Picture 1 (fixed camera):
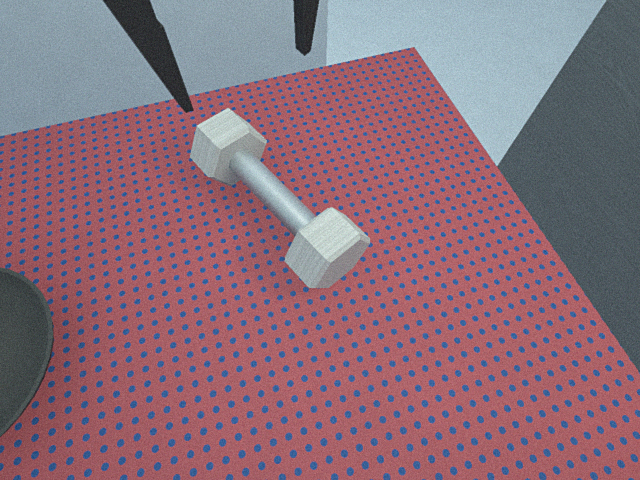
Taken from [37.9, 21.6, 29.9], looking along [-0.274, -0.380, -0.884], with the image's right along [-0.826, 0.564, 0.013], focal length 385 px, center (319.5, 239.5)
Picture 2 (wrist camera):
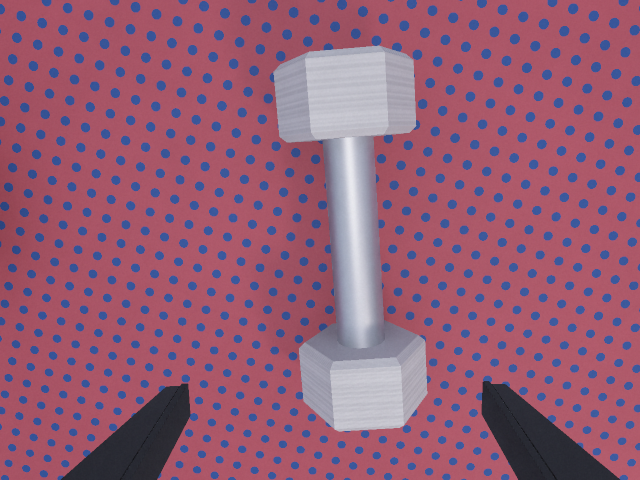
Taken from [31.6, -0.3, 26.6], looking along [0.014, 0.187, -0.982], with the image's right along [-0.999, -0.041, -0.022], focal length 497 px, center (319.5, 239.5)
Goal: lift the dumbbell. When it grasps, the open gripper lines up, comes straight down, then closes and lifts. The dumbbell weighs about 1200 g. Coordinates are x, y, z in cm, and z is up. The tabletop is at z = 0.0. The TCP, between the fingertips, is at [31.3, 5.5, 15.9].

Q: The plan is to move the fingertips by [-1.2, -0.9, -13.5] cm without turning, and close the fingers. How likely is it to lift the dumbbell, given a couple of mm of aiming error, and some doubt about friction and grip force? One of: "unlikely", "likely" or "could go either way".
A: could go either way

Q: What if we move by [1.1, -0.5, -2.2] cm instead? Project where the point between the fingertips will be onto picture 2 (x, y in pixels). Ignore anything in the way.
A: [296, 338]
